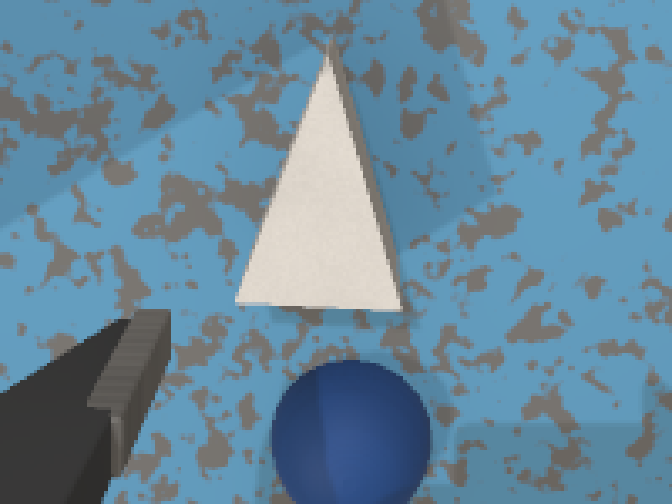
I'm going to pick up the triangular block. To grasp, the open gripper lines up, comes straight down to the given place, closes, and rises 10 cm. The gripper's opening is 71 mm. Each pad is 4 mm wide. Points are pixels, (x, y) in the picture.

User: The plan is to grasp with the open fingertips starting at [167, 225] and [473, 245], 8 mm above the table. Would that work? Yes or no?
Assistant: Yes
